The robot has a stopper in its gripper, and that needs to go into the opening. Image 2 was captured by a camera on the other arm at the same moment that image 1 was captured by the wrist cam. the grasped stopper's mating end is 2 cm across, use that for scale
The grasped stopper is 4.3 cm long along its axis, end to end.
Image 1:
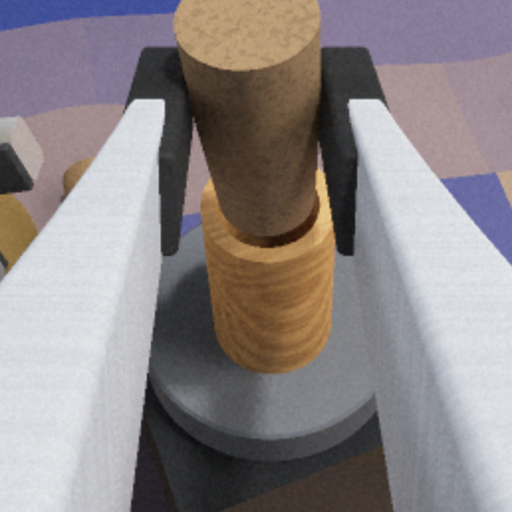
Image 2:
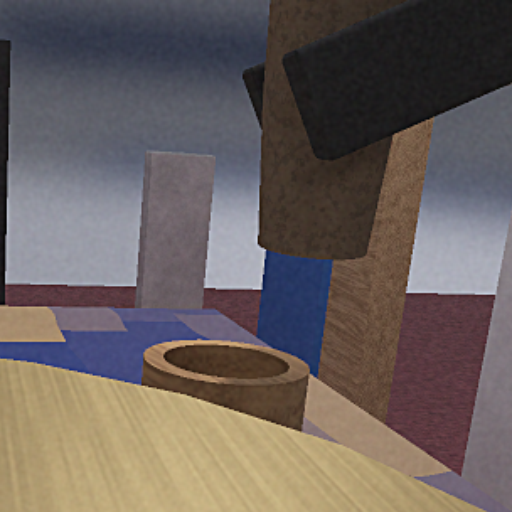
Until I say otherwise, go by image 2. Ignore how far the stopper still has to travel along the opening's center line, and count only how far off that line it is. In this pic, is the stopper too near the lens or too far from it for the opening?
Too far
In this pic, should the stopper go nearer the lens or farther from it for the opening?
Nearer
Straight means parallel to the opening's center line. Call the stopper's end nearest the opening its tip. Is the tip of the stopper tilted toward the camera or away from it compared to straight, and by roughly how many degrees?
Away from the camera, 3°
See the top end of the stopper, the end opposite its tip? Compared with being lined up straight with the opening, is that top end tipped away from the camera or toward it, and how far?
Toward the camera, 3 degrees.
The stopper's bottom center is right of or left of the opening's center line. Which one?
Right
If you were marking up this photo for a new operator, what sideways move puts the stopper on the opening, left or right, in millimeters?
Left, 11.4 mm
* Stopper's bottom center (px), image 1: (266, 196)
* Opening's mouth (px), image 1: (268, 204)
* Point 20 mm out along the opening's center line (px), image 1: (265, 139)
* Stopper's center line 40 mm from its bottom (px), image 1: (248, 32)
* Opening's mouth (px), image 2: (226, 360)
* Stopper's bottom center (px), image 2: (311, 248)
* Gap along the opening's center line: 18.8 mm
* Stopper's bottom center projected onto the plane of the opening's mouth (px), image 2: (297, 363)
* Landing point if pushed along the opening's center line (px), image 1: (269, 255)
